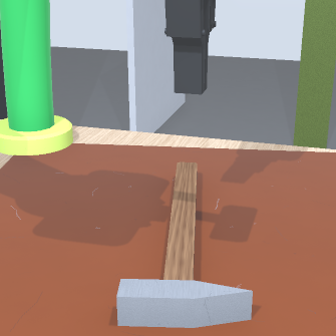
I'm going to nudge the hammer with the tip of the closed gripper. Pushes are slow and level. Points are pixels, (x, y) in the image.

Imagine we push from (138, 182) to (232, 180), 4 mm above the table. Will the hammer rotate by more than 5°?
Yes.
